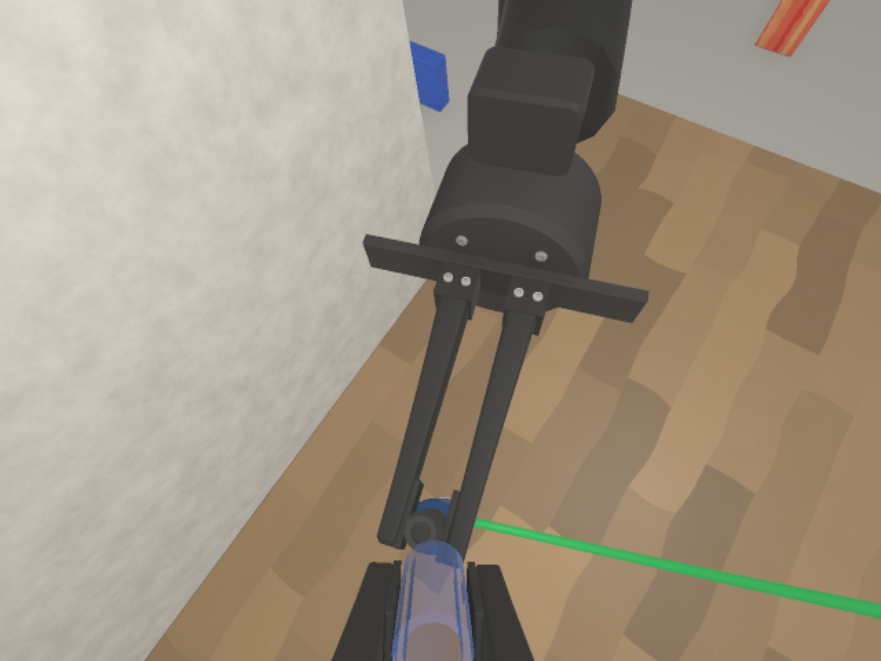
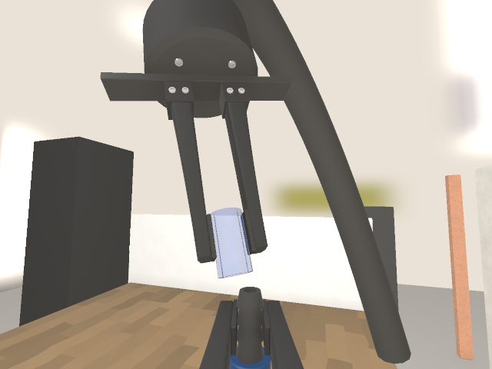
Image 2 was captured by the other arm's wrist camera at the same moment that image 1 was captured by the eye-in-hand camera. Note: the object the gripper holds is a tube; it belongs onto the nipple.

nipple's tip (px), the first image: (420, 533)
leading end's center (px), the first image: (433, 570)
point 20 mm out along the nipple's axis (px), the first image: (410, 539)
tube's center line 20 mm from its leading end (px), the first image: (433, 613)
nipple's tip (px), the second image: (250, 290)
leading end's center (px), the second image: (235, 275)
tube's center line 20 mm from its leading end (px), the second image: (229, 236)
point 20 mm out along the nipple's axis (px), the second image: (250, 248)
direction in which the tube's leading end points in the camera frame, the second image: [0.19, 0.91, -0.38]
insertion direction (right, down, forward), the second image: [0.00, 1.00, -0.09]
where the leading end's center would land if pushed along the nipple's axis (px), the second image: (235, 284)
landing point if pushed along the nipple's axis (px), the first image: (435, 567)
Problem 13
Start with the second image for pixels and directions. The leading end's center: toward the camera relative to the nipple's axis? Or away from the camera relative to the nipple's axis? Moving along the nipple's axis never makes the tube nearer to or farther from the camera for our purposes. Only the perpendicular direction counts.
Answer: away
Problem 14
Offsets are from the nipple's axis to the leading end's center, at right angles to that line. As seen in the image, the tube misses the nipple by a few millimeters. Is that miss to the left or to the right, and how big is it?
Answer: To the left, 7.2 mm
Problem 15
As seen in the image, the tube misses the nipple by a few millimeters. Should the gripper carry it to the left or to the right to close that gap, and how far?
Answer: To the right, 7.2 mm
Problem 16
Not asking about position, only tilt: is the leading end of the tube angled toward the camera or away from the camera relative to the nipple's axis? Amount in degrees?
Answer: 18° toward
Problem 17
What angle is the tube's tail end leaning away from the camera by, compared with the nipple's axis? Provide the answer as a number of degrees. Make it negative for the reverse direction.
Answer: +18
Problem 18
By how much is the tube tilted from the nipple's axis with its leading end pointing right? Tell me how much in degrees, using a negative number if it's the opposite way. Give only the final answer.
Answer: +11
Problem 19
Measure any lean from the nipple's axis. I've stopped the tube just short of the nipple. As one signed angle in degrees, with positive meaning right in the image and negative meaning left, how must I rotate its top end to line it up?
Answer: 11°
